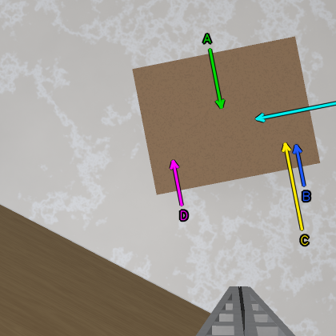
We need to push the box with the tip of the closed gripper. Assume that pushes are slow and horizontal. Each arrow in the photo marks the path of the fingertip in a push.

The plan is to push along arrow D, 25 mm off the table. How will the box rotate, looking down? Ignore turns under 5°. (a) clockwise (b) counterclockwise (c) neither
a
